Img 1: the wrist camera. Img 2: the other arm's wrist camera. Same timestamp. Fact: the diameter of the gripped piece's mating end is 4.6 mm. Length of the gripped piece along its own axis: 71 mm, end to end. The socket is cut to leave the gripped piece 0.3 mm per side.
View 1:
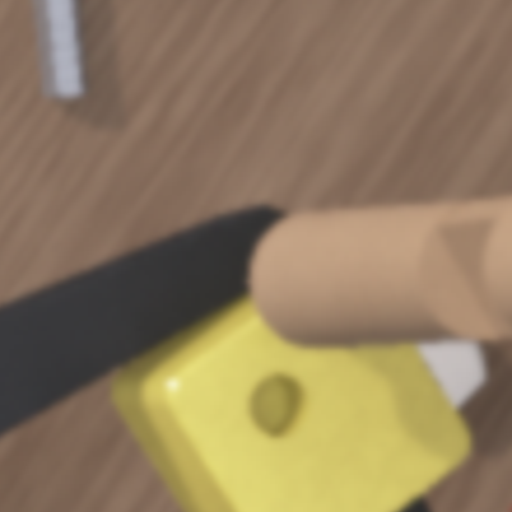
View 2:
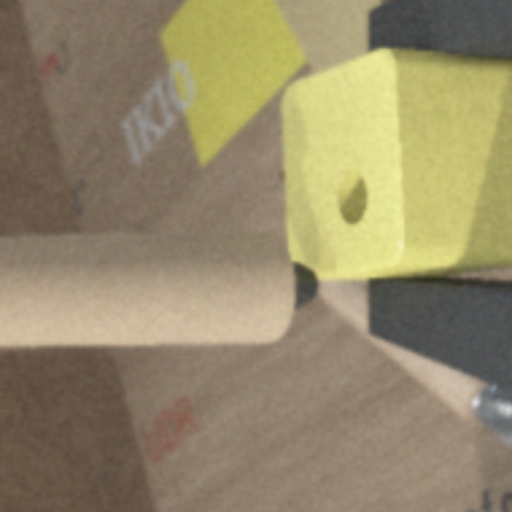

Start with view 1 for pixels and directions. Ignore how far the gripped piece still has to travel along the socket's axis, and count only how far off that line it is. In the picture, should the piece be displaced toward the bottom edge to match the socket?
Yes
